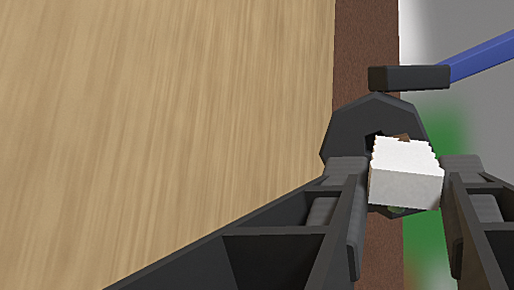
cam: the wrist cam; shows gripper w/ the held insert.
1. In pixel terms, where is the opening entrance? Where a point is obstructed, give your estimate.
(376, 144)

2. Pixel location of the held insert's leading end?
(399, 147)

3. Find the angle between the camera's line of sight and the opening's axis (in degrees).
10.6°

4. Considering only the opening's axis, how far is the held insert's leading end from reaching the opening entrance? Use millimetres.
Hard to tell when looking along the axis: probably 5 to 19 mm. A look from the side would settle it.

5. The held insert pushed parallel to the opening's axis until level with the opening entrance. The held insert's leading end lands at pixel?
(399, 137)

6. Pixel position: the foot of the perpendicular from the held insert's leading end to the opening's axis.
(374, 156)

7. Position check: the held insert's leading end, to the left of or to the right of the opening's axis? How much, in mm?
right, 7 mm

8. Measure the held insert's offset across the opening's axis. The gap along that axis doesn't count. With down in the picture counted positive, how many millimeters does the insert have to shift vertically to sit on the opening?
2 mm

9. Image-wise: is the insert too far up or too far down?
Too far up

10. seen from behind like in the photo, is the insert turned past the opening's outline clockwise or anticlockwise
clockwise

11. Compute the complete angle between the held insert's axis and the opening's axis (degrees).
0.5°
